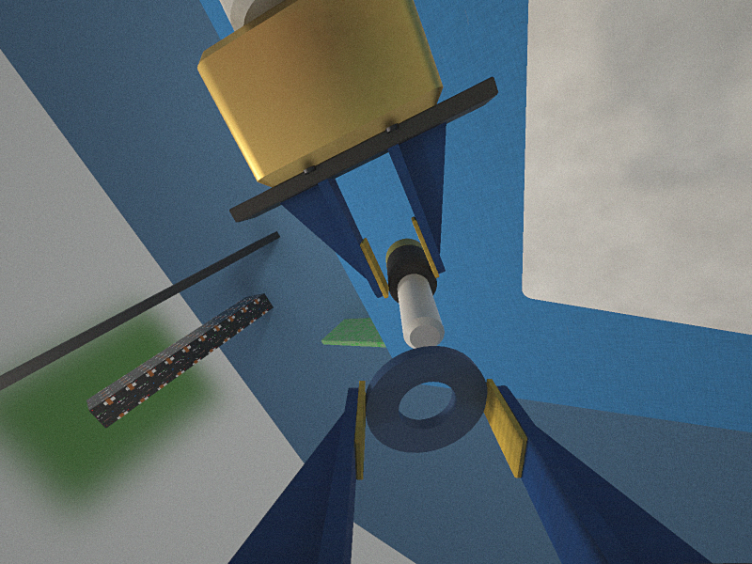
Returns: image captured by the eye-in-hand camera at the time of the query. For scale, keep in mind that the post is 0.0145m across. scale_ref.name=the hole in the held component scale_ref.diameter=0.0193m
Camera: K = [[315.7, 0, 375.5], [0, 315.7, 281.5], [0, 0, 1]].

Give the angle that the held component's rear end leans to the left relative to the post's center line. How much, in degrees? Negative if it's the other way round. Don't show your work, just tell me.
-9
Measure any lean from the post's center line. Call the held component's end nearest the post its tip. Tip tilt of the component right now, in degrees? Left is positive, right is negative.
+9°
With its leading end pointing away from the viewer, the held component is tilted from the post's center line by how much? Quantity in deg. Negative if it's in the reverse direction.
3
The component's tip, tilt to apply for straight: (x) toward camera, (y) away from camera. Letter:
x
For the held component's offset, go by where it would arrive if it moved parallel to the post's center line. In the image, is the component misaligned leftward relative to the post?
Yes
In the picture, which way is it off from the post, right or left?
left
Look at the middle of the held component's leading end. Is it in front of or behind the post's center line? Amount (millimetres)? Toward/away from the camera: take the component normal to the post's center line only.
14.8 mm behind
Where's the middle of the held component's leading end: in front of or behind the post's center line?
behind
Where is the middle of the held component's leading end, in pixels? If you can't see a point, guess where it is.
(424, 397)
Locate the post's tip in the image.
(424, 337)
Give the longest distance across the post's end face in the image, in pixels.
30
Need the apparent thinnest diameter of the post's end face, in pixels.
24
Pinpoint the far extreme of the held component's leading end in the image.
(433, 439)
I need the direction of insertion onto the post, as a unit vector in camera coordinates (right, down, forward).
[0.00, -0.45, 0.89]
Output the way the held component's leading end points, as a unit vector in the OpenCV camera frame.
[-0.14, -0.36, 0.92]
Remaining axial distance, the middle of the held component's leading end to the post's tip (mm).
12.3 mm
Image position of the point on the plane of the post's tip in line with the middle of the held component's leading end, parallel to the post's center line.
(419, 371)
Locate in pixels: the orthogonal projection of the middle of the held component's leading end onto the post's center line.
(430, 361)
